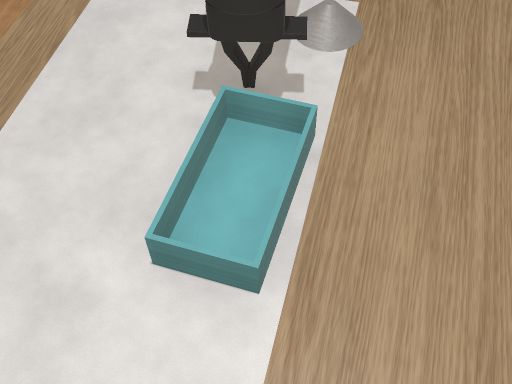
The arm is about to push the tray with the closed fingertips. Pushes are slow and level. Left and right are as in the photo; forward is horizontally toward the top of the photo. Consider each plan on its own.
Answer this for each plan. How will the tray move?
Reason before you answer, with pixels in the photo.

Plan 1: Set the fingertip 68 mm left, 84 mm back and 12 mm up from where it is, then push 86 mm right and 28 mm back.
Center of mass: (239, 185)
Path: (161, 144) to (271, 171)
Looking along the push, its line passes 15 mm left of the center of mass.
Pushing on the left turns it clockwise.
Answer: It slides, and turns clockwise by about 30° (seen from above).

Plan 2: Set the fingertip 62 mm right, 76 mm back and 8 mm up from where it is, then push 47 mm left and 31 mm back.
Center of mass: (239, 185)
Path: (326, 138) to (268, 170)
Looking along the push, its line passes 2 mm left of the center of mass.
The fingertip meets that side 52° from head-on, so it slides along it, and the force ends up right of the center of mass.
That turns it counterclockwise.
Answer: It slides, and turns counterclockwise by about 15° (seen from above).

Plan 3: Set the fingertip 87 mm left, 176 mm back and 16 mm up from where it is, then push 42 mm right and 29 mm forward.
Center of mass: (239, 185)
Path: (119, 243) to (184, 207)
The line of the push goes through the center of mass.
The fingertip meets that side 53° from head-on, so it slides along it, and the force ends up right of the center of mass.
That turns it counterclockwise.
Answer: It slides, and turns counterclockwise by about 10° (seen from above).
